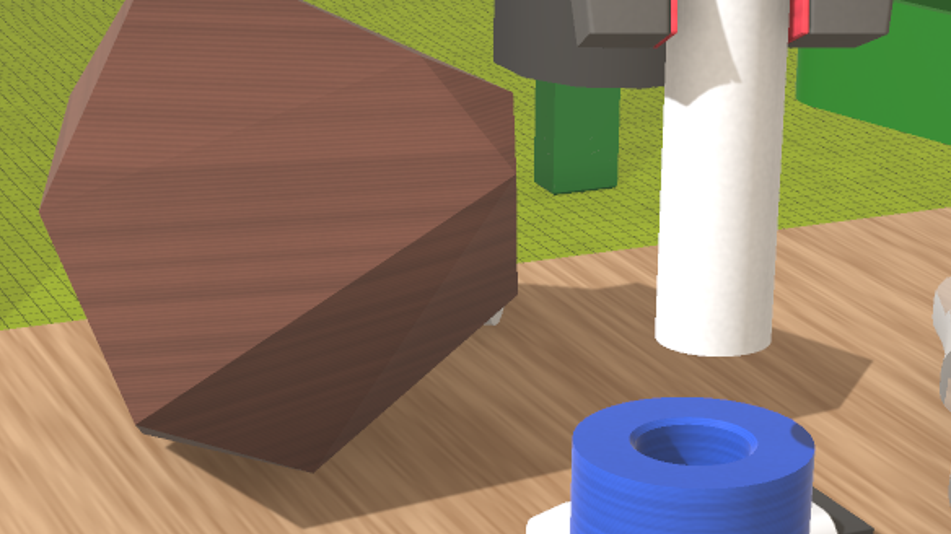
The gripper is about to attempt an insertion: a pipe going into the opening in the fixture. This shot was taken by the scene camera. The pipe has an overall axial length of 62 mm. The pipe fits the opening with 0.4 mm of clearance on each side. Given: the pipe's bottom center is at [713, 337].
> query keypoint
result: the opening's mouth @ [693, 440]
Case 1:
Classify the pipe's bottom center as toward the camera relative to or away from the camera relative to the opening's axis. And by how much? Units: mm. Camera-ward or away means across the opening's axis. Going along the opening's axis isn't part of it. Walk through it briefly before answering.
Bottom at [713, 337], opening at [693, 440]
Gap along the axis ≈ 15.9 mm
Pushed straight in, it lands at [707, 462]
Its miss has a component of 20.7 px toward the camera
Scale that way ≈ 3.13 px/mm
Offset = 20.7 / 3.13 = 6.6 mm
=> 6.6 mm toward

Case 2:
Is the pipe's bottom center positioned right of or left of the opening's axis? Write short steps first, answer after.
Bottom at [713, 337], opening at [693, 440]
Gap along the axis ≈ 15.9 mm
Pushed straight in, it lands at [707, 462]
Its miss has a component of 14.8 px right
Scale that way ≈ 8.26 px/mm
Offset = 14.8 / 8.26 = 1.8 mm
=> Right
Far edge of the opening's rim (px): [694, 419]
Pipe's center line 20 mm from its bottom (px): [720, 172]
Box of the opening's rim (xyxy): [635, 419, 751, 463]
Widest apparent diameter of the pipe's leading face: 115 px
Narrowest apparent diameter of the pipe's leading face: 36 px
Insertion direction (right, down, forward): [-0.01, 0.92, 0.39]
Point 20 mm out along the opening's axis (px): [700, 286]
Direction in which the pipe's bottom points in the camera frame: [-0.02, 0.93, 0.37]
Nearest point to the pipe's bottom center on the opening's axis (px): [698, 318]
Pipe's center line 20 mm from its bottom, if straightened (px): [720, 173]
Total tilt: 1°
